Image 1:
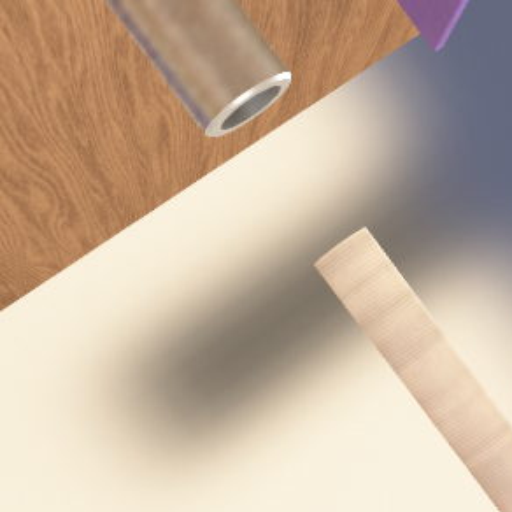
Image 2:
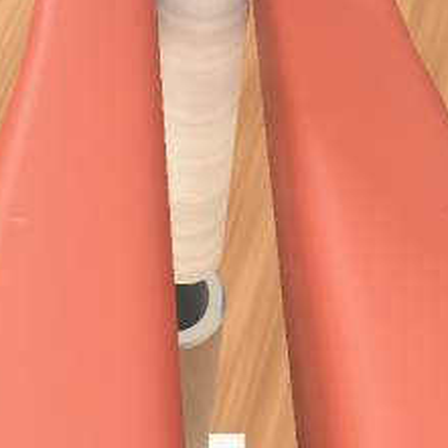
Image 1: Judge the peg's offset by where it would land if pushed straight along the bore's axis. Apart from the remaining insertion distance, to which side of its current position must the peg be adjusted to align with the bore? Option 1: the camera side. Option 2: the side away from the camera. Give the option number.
2
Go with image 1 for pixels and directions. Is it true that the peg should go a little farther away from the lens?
Yes
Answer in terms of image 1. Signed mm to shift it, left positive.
-1 mm
